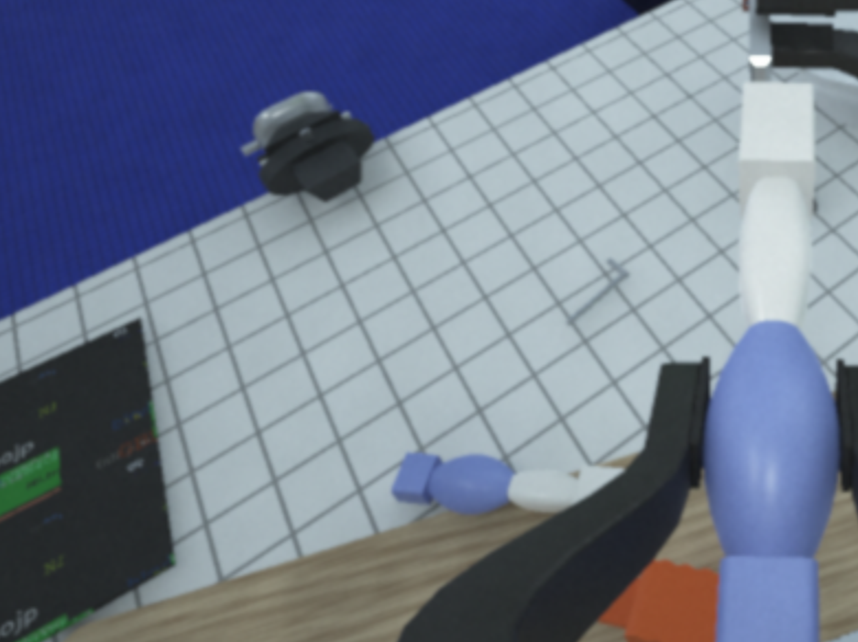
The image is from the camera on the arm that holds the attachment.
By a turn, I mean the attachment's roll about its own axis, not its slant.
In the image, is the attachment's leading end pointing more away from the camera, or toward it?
Away
